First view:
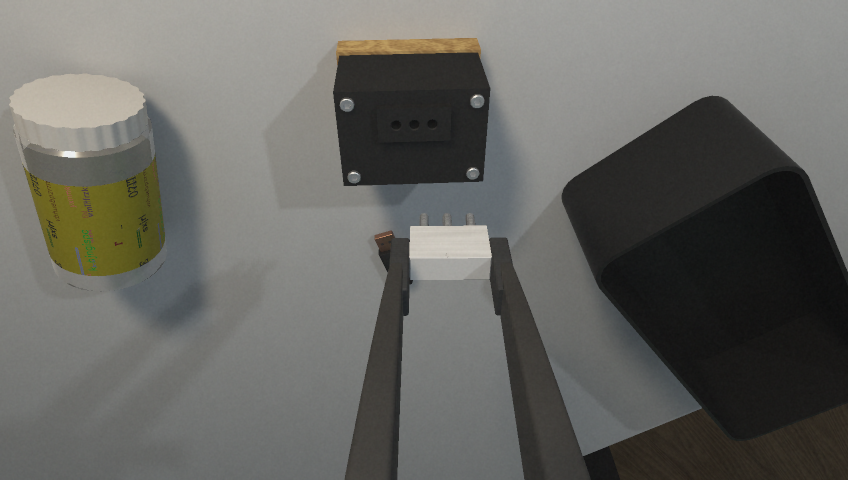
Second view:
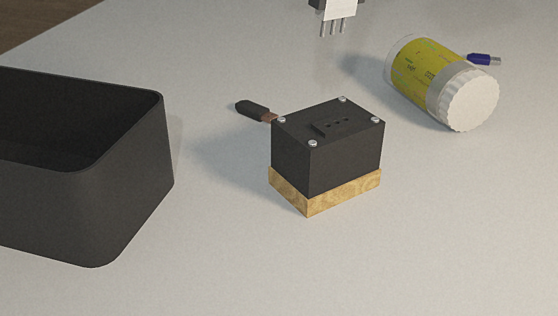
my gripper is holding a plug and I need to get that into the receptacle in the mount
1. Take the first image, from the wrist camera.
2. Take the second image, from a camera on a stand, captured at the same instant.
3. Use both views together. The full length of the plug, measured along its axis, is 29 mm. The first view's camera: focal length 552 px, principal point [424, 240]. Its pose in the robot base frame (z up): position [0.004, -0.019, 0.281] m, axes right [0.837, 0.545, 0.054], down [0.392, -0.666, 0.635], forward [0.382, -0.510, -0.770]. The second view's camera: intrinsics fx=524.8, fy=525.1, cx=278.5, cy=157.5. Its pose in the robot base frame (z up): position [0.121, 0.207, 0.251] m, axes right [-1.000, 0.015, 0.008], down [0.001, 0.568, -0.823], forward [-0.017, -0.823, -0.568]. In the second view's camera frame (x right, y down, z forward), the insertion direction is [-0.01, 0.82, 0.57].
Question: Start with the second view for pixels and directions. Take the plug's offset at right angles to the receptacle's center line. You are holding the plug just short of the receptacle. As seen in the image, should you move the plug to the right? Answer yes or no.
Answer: Yes
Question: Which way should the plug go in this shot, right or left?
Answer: It should go right.
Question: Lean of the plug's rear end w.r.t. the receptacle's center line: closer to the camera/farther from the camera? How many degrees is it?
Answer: 1° closer
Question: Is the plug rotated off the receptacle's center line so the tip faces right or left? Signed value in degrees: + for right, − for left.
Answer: -5
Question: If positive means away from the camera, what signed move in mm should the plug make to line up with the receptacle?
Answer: +5 mm
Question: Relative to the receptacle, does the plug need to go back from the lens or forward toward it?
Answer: Back from the lens, 5 mm.
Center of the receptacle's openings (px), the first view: [414, 125]
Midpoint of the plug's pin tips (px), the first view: [446, 216]
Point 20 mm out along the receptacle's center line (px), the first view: [416, 148]
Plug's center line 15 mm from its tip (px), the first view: [448, 241]
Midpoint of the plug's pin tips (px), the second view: [332, 34]
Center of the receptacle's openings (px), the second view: [336, 122]
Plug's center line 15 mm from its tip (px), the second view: [335, 11]
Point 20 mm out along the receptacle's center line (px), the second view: [338, 96]
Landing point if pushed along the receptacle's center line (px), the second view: [325, 125]
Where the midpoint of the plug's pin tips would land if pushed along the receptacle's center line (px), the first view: [433, 126]
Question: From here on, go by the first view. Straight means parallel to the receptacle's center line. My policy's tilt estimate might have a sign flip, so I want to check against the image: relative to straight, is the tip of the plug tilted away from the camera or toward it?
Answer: The tip is tilted away from the camera.
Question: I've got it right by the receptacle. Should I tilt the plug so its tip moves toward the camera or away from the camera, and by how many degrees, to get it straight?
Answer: Tip toward the camera, 4°
